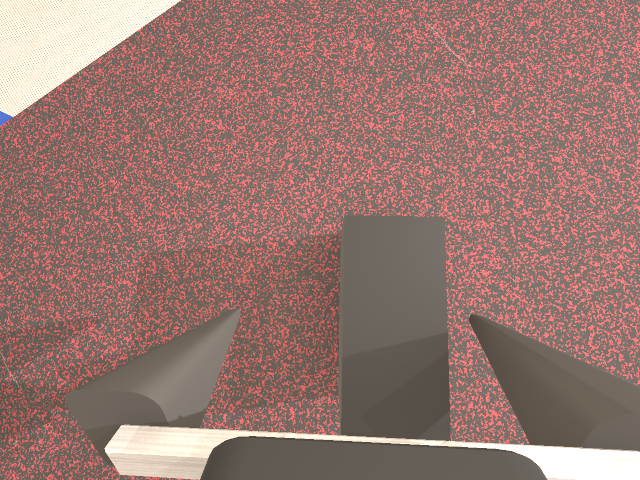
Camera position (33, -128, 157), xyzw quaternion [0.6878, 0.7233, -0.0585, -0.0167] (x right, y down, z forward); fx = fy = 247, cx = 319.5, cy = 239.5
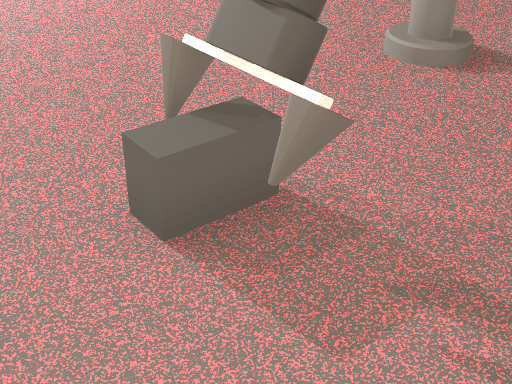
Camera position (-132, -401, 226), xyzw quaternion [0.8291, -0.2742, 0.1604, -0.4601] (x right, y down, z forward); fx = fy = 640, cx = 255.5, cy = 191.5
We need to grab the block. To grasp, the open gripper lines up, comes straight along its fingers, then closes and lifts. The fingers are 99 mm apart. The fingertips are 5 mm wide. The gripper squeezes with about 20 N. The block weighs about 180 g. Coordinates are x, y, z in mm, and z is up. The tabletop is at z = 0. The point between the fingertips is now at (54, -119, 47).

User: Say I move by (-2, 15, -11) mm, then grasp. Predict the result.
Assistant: It's held firmly, and lifts cleanly.

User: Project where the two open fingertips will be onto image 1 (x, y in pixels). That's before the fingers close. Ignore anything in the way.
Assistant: (279, 305) and (490, 310)

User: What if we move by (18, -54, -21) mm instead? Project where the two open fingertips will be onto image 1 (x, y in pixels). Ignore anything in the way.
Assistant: (154, 333) and (339, 338)
